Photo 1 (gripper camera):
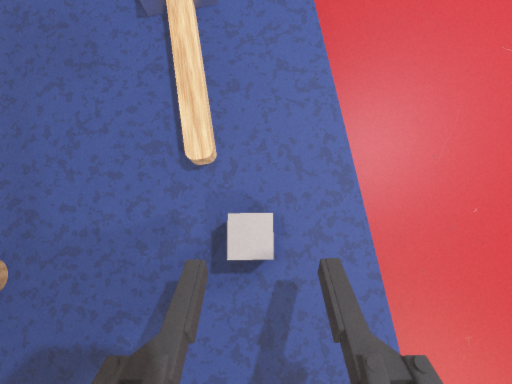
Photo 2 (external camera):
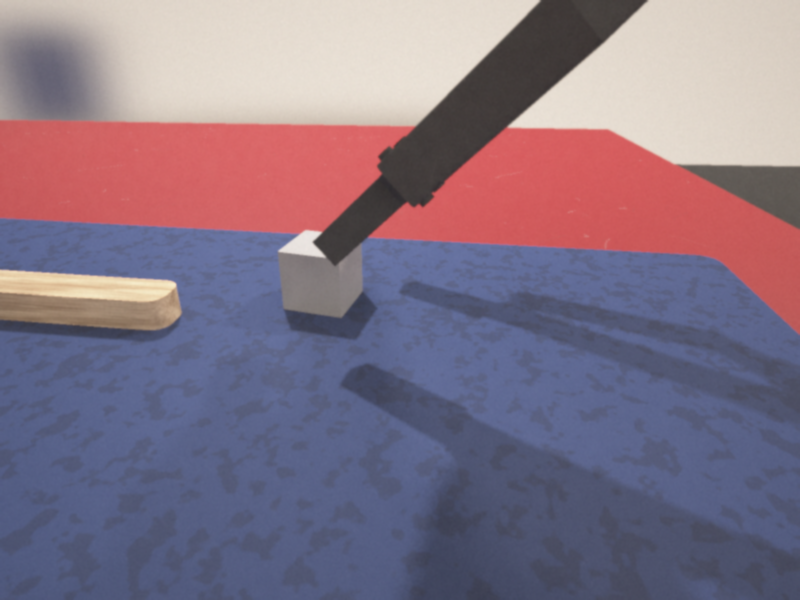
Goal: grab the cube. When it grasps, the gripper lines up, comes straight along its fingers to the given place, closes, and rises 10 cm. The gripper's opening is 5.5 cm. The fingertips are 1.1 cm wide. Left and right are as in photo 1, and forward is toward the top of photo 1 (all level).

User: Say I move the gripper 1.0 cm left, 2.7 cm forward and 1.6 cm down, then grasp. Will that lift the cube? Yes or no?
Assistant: Yes

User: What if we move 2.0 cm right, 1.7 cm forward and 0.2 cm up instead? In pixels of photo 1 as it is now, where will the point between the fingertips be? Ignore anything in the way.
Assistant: (303, 230)

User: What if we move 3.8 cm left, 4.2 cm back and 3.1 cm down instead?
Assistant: (198, 331)
